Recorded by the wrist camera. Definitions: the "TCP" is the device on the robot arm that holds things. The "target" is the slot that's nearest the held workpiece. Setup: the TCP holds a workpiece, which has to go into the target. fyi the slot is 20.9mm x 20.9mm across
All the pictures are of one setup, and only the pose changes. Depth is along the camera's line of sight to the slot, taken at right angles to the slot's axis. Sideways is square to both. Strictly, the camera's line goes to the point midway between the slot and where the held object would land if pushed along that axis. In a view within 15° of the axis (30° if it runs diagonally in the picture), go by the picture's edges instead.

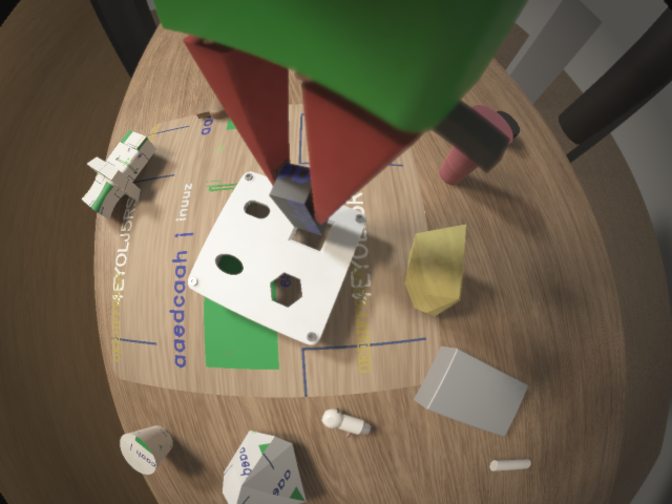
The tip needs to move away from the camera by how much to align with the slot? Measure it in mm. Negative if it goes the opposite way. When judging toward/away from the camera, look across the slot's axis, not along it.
-3.4
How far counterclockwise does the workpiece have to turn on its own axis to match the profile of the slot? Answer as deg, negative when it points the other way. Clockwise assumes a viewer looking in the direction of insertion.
-1
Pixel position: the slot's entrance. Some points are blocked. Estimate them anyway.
(312, 231)
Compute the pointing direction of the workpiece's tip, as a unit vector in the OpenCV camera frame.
[0.11, 0.23, 0.97]

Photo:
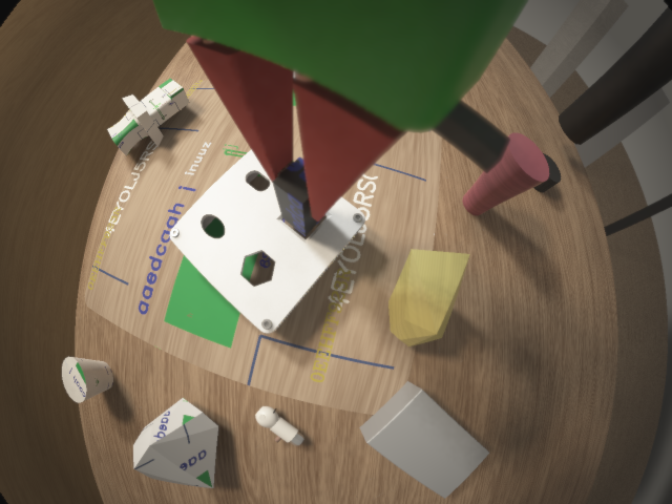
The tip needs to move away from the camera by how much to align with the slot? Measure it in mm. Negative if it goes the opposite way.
0.0
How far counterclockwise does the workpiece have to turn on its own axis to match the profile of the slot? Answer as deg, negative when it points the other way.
0
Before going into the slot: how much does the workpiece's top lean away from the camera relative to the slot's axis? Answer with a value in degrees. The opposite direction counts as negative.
0
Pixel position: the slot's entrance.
(304, 216)
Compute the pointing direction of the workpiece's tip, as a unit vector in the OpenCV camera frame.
[-0.10, 0.25, 0.96]

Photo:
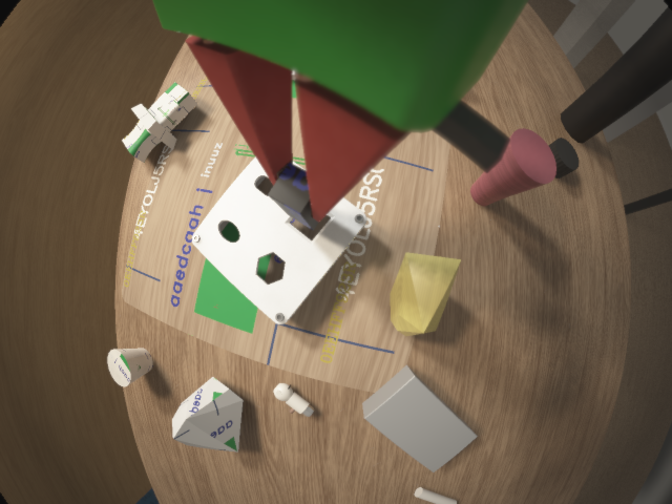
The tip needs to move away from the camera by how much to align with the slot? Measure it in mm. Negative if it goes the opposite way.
-1.2
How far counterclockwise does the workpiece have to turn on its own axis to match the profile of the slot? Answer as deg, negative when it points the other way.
-7
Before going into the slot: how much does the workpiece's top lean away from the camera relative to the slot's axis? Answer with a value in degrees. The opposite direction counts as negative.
-2
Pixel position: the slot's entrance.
(309, 219)
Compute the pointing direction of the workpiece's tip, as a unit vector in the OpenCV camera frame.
[0.03, 0.06, 1.00]

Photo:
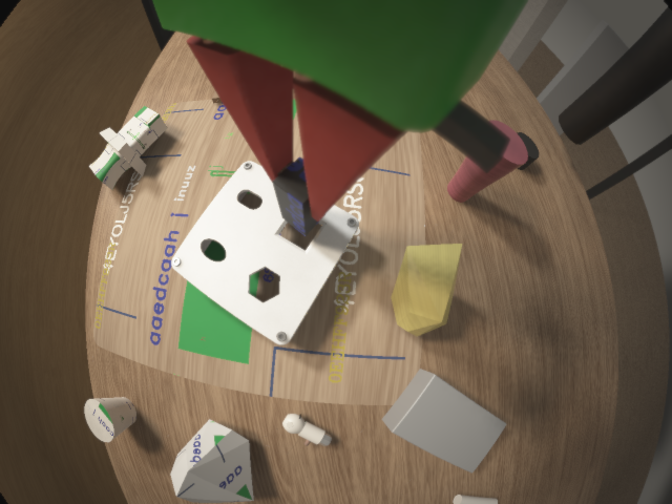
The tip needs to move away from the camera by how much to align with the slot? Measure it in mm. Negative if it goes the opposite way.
-4.5
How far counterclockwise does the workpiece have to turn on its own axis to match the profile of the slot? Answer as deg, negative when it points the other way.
8
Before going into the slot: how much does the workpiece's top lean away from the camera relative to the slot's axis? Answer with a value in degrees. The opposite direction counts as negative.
0
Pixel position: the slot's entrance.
(300, 228)
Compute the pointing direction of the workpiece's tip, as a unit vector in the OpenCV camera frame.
[-0.10, 0.25, 0.96]

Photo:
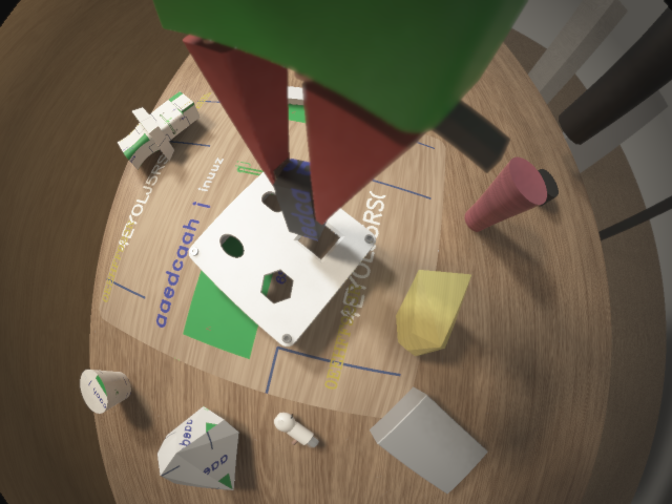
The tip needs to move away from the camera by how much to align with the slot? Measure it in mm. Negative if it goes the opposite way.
-3.2
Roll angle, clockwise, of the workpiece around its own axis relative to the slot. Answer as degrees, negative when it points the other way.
-18
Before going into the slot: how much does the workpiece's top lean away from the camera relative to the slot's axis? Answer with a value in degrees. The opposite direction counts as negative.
11
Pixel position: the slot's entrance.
(319, 237)
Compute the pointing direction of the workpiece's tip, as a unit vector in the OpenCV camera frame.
[0.01, 0.43, 0.90]

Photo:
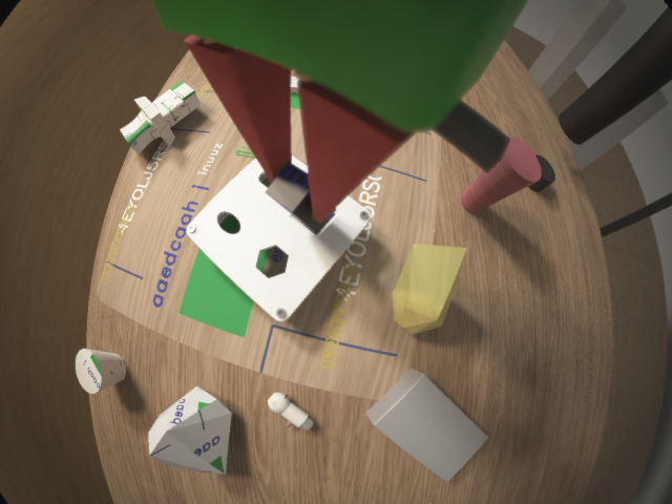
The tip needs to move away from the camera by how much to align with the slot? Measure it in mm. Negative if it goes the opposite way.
5.6
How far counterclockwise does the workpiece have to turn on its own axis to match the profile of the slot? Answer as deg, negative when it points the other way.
0
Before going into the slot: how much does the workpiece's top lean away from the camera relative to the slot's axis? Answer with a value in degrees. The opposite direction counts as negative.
-6
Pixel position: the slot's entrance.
(314, 214)
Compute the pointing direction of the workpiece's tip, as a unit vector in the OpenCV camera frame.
[0.18, 0.13, 0.98]

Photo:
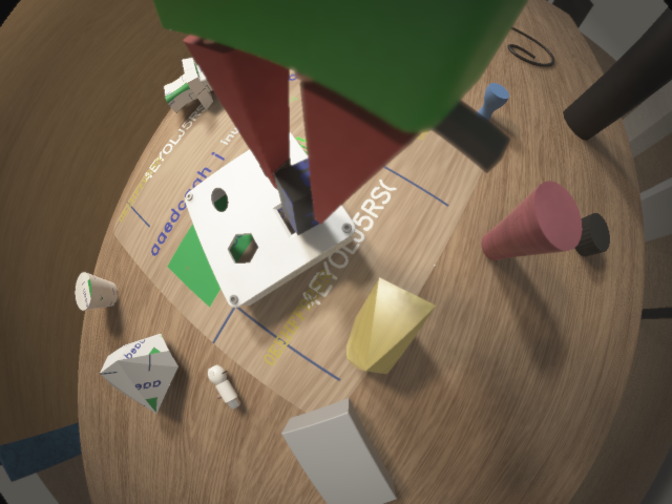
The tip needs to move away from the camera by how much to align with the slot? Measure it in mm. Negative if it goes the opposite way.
5.9
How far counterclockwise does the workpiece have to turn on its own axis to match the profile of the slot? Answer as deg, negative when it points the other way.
0
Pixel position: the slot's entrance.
(297, 212)
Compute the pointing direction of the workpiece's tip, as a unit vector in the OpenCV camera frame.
[-0.10, 0.25, 0.96]

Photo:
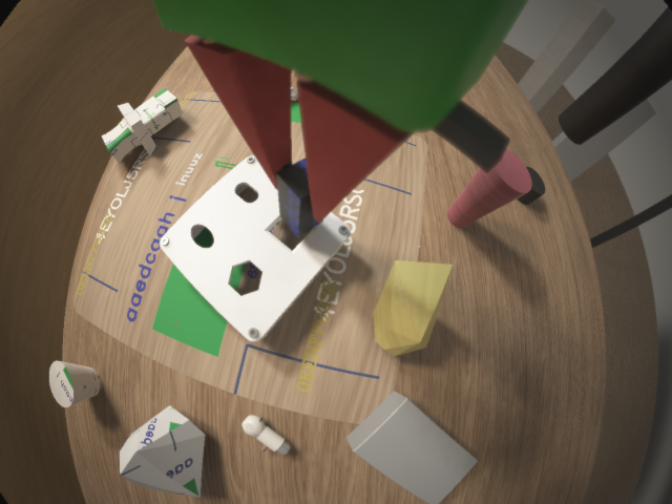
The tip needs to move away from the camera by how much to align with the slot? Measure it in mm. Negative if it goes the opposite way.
-2.7
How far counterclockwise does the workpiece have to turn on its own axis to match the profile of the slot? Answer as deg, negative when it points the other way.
11
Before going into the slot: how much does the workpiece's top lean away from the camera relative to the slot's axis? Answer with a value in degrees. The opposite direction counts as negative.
1
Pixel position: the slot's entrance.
(291, 228)
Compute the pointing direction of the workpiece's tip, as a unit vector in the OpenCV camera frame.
[-0.17, 0.32, 0.93]
